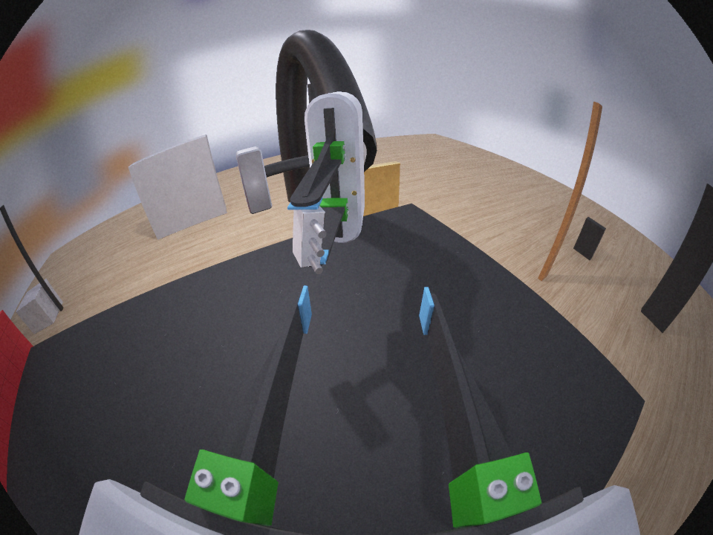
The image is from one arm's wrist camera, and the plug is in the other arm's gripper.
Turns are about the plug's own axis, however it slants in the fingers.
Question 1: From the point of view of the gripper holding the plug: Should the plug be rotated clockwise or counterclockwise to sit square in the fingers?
clockwise

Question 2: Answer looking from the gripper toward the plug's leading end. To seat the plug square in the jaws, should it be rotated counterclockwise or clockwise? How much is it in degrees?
clockwise, 12 degrees

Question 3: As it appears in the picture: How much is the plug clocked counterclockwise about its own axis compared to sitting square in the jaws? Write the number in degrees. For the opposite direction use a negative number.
-12

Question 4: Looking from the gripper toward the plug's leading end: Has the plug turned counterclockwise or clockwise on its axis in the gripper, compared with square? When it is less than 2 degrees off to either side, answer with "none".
counterclockwise
